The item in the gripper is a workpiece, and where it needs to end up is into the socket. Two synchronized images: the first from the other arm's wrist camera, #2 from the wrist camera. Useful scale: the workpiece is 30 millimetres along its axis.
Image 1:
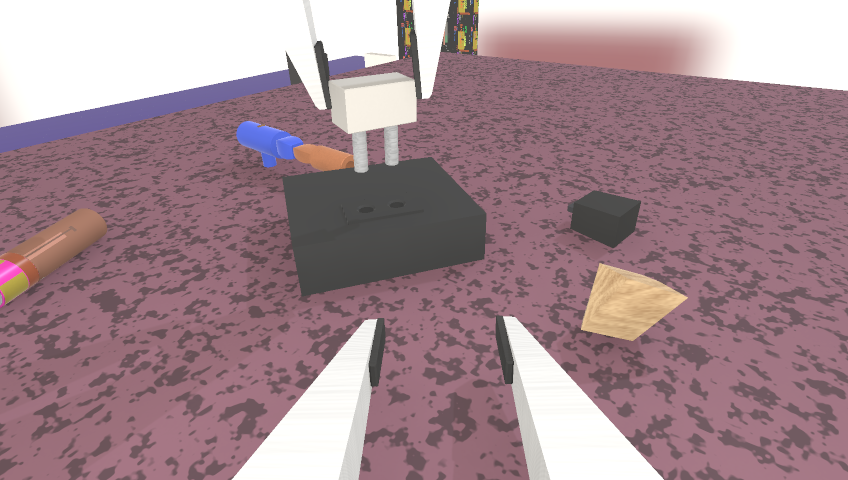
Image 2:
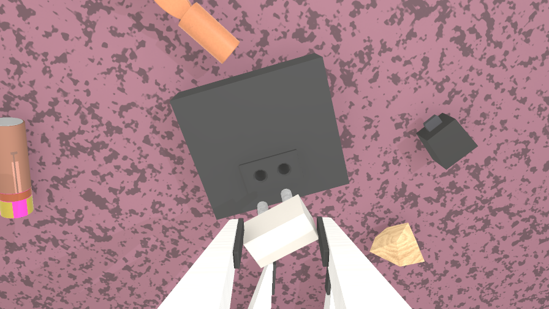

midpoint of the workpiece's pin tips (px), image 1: (376, 166)
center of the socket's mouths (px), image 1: (381, 206)
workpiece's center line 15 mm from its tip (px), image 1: (374, 125)
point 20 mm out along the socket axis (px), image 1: (377, 156)
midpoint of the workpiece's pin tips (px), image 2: (274, 199)
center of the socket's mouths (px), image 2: (272, 172)
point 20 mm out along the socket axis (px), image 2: (275, 192)
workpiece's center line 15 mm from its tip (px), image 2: (277, 218)
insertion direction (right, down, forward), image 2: [-0.07, -0.36, 0.93]
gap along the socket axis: 18.1 mm
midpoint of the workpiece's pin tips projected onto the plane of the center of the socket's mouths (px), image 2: (271, 181)
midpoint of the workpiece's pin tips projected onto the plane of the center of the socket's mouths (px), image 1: (380, 211)
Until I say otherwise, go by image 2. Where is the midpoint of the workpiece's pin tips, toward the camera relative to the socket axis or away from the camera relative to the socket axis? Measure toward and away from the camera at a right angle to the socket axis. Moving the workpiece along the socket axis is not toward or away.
away
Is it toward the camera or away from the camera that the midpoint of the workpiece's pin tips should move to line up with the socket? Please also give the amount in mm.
toward, 4.7 mm
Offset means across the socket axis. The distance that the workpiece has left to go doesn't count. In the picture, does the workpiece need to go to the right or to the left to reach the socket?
It needs to go to the right.
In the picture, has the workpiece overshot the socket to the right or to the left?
It has overshot to the left.
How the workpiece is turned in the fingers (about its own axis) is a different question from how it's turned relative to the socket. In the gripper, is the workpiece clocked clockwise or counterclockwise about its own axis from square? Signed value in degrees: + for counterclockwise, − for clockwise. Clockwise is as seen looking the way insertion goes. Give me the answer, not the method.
27
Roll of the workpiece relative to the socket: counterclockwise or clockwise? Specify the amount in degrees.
counterclockwise, 14 deg
